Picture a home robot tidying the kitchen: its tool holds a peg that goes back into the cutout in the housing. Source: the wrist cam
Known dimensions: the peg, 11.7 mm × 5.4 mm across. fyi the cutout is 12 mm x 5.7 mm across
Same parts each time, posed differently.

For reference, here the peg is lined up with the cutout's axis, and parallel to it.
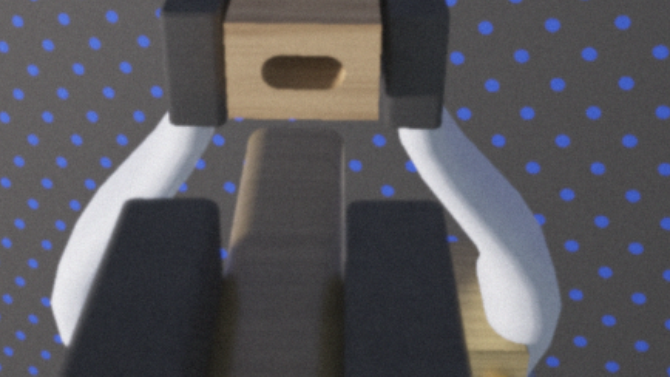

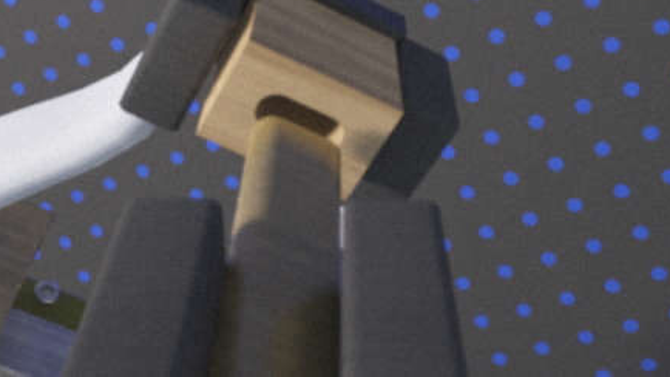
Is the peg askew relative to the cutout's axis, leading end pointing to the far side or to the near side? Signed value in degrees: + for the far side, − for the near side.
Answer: 0
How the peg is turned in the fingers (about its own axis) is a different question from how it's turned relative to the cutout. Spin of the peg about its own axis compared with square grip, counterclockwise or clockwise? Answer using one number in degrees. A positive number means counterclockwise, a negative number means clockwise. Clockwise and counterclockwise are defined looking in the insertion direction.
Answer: -28
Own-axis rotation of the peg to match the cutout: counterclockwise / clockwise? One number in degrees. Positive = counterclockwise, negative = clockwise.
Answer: 0
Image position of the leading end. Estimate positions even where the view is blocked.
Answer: (296, 143)

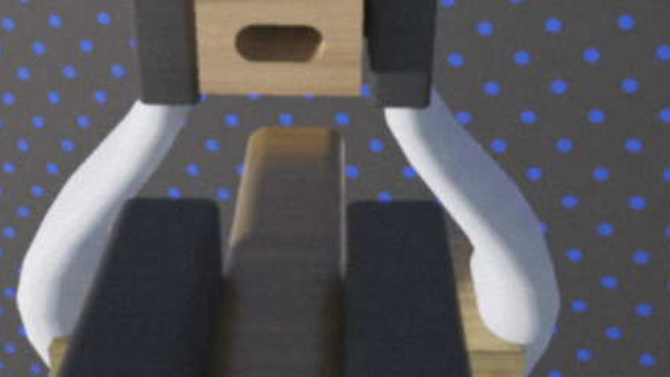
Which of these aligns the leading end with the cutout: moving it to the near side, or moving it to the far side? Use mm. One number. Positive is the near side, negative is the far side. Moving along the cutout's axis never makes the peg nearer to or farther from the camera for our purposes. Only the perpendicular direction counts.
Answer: +7
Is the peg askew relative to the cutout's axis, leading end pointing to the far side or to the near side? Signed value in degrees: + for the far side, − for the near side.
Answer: -1
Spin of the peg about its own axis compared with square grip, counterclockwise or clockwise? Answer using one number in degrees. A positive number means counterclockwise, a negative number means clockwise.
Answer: 0
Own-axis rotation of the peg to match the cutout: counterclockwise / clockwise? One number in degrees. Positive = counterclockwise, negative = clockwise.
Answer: 0
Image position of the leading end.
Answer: (296, 143)

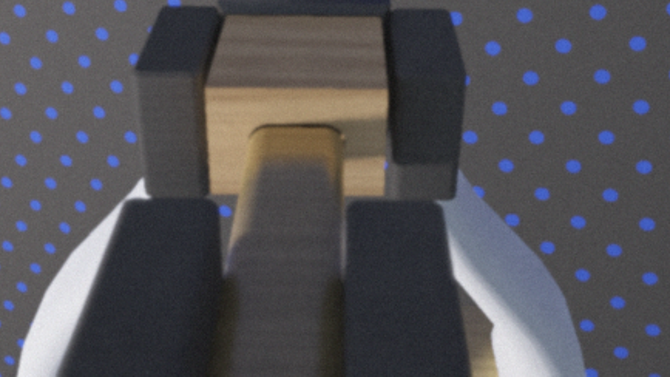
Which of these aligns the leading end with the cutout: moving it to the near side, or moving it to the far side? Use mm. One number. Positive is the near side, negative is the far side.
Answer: 0
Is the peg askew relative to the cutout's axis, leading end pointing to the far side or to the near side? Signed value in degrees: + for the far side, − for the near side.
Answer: 0
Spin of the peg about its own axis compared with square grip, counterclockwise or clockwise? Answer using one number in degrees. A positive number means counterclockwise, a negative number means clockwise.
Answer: 0
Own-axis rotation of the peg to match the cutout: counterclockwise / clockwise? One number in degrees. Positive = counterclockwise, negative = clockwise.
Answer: 0
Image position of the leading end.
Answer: (296, 143)

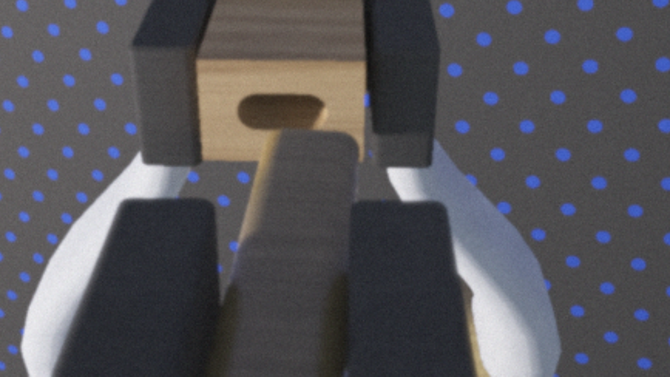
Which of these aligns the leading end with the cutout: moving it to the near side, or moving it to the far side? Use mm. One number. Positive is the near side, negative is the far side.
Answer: -1
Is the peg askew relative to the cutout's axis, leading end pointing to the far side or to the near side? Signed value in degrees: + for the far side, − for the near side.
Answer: +1
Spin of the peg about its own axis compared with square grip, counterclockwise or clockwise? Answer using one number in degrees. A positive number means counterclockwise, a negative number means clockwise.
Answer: 0
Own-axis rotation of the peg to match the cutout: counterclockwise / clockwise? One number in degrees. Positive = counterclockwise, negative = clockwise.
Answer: 0
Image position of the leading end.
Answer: (312, 145)
